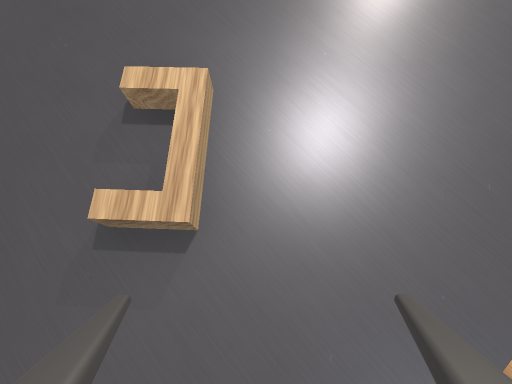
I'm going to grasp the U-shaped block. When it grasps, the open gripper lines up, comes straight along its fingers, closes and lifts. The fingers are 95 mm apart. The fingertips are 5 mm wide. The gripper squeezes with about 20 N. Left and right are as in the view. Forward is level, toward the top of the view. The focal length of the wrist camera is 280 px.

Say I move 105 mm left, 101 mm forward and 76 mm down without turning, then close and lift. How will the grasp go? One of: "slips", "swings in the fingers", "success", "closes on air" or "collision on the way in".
collision on the way in

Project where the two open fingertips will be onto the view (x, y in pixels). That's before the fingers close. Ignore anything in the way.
(56, 149) and (183, 147)

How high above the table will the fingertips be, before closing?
15 mm

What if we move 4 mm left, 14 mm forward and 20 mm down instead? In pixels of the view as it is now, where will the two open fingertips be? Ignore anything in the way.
(146, 262) and (360, 261)

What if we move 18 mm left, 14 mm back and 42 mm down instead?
(127, 326) and (322, 326)

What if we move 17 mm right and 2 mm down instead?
(178, 298) and (437, 297)

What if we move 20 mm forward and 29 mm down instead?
(163, 252) and (360, 251)

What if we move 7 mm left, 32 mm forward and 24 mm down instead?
(148, 225) and (345, 224)

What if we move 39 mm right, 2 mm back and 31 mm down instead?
(243, 300) and (452, 300)

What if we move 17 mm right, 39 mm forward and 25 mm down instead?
(198, 212) and (392, 211)
